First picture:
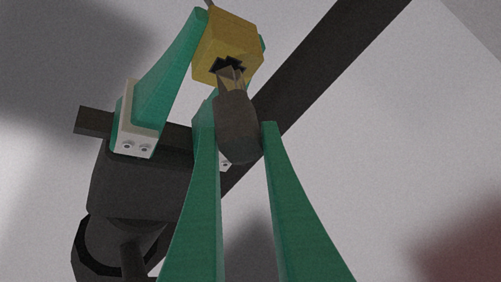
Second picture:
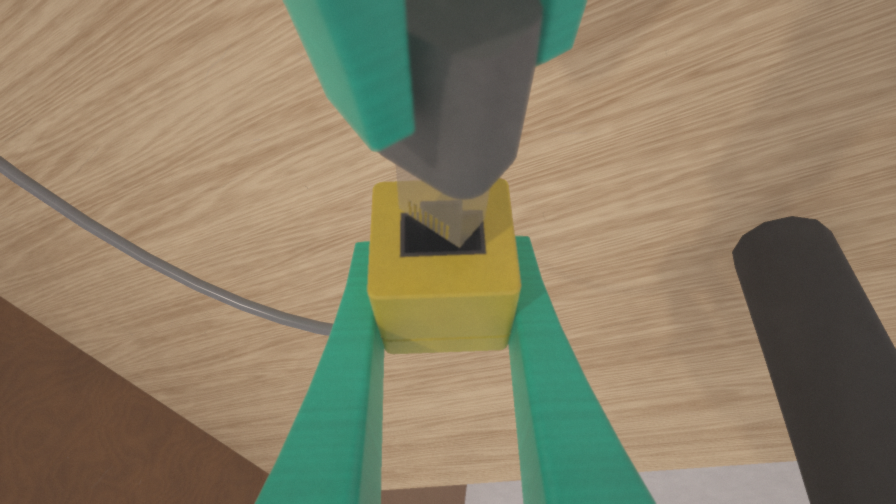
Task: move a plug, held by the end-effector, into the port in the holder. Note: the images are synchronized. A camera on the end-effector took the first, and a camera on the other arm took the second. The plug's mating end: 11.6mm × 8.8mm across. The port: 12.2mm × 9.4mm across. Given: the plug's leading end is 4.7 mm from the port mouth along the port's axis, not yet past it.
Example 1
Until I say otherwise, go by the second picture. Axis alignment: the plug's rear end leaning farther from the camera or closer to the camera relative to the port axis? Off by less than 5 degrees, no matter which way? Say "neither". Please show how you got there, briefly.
If it were straight, the plug would be seen about 36° from end-on
It's seen about 36° from end-on
Its rear end leans 36 - 36 = 0°
=> neither

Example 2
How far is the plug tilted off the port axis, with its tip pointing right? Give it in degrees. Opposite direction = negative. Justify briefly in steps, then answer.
Tip at (441, 214)
30 mm back along its center line: (448, 49)
If it were straight, that would be at (435, 49)
The difference has a component of 12.2 px right
At about 9.4 px/mm, that's 12.2 / 9.4 = 1.3 mm
Its rear end leans asin(1.3 / 30) = 2° that way, so its tip points left
=> -2

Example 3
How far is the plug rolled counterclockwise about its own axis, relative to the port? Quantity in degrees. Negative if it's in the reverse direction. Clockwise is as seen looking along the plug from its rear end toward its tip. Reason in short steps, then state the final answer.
Across its tip, its midline runs from (412, 196) to (472, 233)
Matched to the port, that would run from (404, 214) to (479, 214)
So it's rolled about 39° clockwise
=> -39
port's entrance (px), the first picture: (227, 69)
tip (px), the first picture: (228, 77)
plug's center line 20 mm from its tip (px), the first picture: (235, 115)
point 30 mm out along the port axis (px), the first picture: (234, 126)
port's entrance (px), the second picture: (442, 233)
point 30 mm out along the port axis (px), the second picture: (437, 86)
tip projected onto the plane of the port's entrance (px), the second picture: (442, 231)
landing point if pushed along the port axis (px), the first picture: (227, 69)
